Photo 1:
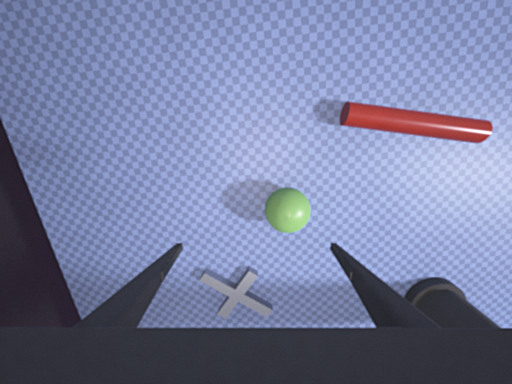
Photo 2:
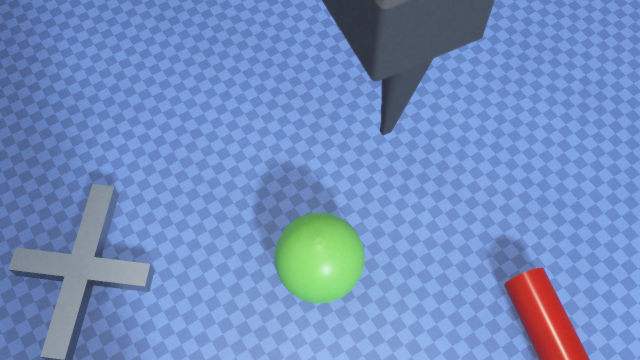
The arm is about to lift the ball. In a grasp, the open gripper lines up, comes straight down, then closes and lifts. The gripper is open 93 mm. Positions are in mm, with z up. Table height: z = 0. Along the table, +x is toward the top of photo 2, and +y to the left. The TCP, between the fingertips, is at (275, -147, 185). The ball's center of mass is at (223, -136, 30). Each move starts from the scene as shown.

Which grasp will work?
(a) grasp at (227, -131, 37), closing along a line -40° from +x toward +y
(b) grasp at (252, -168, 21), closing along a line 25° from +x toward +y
(a)
